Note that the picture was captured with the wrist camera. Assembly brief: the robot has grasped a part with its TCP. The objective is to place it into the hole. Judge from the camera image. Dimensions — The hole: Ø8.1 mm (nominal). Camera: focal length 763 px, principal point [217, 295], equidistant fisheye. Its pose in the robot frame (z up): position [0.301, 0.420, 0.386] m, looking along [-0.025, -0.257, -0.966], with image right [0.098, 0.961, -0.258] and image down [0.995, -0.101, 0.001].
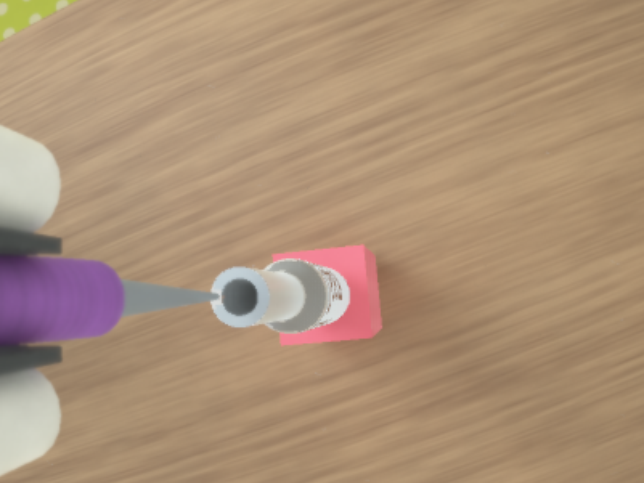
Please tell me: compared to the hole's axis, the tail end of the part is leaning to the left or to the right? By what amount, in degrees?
Left, 7°
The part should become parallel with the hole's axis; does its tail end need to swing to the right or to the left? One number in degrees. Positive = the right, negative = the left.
7
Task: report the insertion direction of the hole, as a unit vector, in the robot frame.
[0.00, 0.00, -1.00]
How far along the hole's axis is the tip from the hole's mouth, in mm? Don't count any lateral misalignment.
Unclear from nearly end-on: roughly 5 to 22 mm. A look from the side would help.
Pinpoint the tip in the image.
[216, 296]
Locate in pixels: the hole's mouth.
[239, 297]
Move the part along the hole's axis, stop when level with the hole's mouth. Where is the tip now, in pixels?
[227, 296]
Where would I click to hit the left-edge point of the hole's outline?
[221, 297]
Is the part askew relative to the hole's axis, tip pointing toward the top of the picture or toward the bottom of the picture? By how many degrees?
0°
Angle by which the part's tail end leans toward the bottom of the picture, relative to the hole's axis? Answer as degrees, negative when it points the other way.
0
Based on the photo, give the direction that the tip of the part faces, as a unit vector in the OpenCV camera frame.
[0.37, 0.00, 0.93]
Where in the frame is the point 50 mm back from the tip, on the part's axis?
[86, 298]
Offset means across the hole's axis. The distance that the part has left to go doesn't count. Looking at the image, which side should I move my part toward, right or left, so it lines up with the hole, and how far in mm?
Right, 2.8 mm
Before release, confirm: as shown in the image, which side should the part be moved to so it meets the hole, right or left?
Right
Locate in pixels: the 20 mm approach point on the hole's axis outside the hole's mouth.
[215, 297]
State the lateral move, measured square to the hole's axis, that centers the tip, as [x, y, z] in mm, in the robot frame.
[0.4, 2.7, 0.0]
